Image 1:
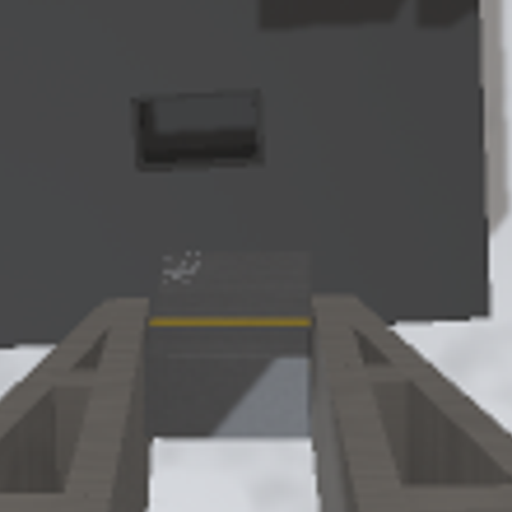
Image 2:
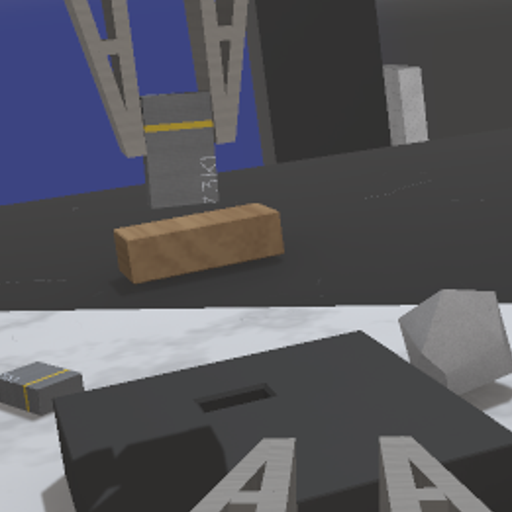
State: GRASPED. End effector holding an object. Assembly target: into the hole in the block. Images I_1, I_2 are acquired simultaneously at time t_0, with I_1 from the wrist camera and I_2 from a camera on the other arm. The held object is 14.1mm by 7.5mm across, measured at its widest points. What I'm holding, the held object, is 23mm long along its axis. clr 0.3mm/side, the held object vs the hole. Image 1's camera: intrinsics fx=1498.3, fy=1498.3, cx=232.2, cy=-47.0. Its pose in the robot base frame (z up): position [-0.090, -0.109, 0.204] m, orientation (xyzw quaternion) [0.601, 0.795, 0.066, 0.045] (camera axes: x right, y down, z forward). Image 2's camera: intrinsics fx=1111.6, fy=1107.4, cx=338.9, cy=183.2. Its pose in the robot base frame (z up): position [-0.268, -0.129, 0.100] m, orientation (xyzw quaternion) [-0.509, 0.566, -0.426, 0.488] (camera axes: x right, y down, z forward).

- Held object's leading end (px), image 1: (239, 286)
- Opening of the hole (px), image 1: (198, 131)
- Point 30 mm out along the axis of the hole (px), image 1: (194, 208)
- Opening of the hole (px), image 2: (235, 397)
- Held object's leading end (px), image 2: (182, 203)
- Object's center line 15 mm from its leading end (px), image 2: (176, 133)
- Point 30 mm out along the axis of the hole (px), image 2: (216, 263)
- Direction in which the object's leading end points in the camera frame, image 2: [0.07, 0.99, 0.12]
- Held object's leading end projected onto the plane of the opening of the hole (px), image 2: (211, 397)
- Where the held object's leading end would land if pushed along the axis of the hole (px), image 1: (235, 157)
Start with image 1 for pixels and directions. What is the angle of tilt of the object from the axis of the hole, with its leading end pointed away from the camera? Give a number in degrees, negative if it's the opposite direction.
-2
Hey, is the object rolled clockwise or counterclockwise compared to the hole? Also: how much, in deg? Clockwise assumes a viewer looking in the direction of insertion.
3° clockwise
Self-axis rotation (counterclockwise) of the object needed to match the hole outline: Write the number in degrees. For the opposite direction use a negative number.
3
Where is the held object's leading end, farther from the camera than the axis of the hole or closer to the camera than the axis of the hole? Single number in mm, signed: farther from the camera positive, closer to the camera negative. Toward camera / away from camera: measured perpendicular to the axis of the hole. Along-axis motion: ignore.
3
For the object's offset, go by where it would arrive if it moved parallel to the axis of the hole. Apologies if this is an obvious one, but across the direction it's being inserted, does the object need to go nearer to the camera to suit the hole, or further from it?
nearer
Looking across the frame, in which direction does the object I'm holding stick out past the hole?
To the right.
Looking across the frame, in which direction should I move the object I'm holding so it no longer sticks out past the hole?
To the left.
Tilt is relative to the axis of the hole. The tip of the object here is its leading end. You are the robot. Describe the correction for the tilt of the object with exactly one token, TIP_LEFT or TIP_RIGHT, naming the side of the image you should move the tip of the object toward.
TIP_LEFT
